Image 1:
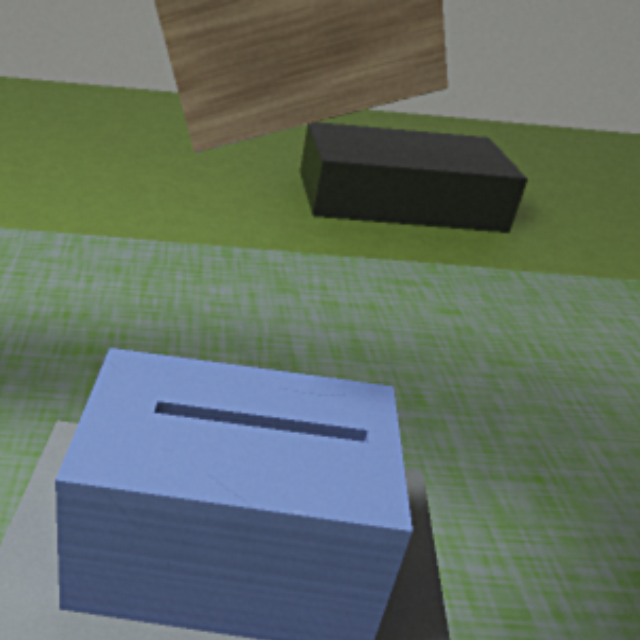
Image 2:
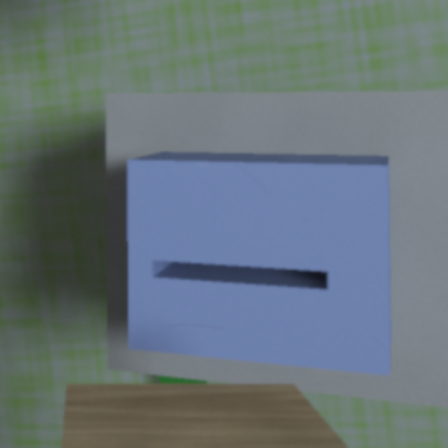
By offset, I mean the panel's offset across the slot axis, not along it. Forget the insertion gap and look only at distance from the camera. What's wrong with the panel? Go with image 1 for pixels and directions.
Too far from the camera.

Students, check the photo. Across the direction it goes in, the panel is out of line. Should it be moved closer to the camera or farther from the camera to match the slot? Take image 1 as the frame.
Closer

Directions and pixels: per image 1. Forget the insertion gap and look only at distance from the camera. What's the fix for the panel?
Move it toward the camera.

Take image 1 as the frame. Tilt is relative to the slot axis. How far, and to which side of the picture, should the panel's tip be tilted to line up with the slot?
20.0° to the left

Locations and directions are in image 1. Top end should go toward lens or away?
away
